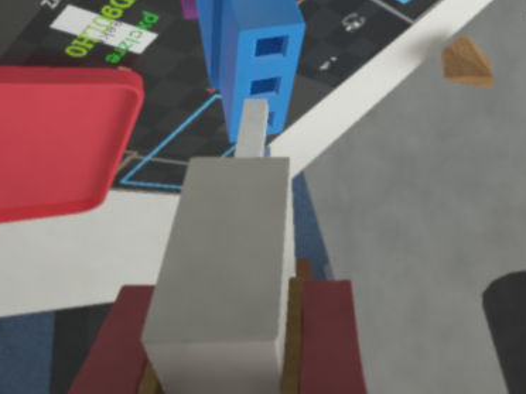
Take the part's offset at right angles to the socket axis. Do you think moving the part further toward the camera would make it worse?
No

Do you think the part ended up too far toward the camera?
No

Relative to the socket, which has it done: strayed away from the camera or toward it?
away

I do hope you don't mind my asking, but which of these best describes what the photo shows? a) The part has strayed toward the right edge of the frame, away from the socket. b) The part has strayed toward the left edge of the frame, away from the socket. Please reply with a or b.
b

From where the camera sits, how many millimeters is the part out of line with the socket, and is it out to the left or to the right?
3 mm, to the left

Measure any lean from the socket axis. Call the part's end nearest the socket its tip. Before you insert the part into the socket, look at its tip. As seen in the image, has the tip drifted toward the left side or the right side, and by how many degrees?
The right side, 17 degrees

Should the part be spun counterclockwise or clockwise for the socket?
Clockwise

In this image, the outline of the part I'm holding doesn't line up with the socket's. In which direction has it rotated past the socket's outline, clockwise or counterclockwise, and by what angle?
Counterclockwise, 8°.

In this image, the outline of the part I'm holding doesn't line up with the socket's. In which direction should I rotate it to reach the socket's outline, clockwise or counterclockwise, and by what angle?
Clockwise, 8°.

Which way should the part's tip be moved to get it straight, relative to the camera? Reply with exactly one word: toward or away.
toward

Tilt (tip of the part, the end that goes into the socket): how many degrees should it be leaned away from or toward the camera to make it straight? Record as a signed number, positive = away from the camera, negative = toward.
-12°
